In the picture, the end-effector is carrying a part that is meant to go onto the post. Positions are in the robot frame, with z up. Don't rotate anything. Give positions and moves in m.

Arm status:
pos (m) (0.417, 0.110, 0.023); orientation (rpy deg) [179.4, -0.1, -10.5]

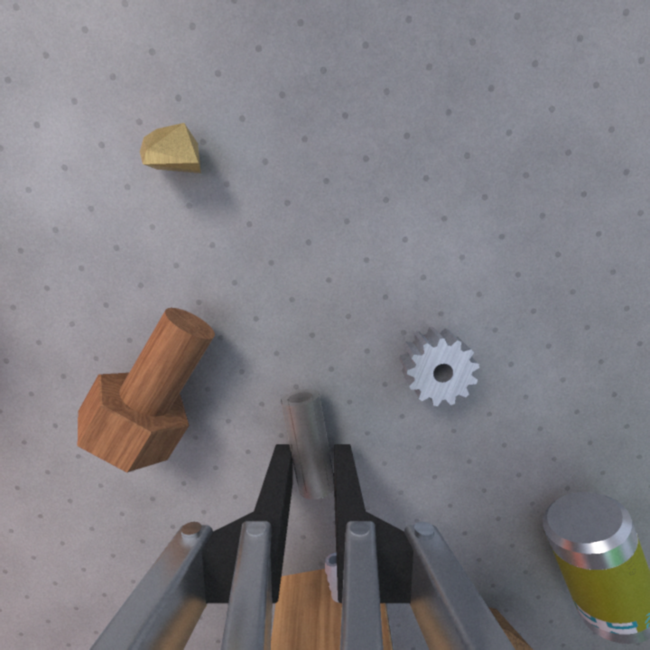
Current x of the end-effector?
0.417 m
